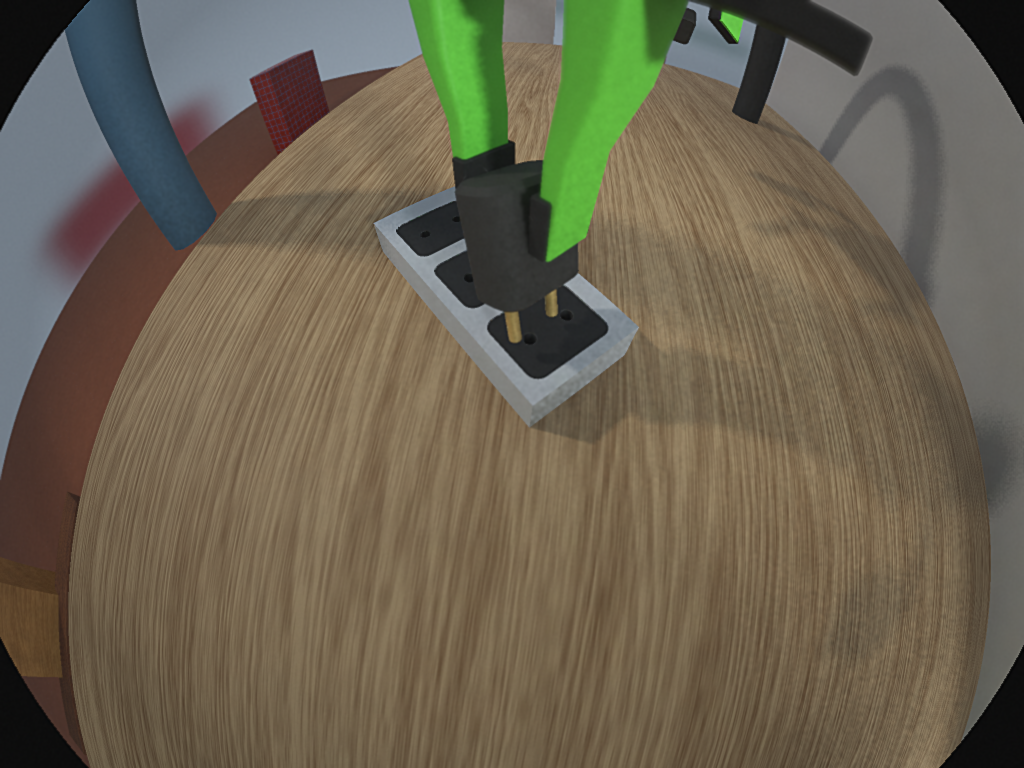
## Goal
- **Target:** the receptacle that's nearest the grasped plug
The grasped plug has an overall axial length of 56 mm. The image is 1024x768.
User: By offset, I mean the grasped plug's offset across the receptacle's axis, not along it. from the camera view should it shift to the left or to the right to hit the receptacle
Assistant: to the right
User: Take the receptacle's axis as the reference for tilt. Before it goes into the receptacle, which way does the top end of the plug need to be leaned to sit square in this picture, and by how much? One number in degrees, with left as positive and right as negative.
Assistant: -10°
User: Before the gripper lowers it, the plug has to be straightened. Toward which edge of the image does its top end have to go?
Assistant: Right
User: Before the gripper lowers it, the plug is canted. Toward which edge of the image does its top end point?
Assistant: Left
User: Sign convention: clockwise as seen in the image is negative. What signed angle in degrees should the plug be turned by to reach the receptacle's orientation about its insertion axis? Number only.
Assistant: -7
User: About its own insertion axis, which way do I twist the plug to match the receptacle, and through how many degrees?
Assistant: Clockwise, through 7 degrees.
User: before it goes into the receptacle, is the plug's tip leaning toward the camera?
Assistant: yes
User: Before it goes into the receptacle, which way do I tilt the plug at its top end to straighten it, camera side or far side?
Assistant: Camera side
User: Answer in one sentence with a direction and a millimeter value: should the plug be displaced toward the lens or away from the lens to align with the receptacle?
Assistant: It should be displaced 6.3 mm away from the lens.
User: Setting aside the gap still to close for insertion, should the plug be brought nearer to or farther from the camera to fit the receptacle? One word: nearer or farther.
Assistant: farther
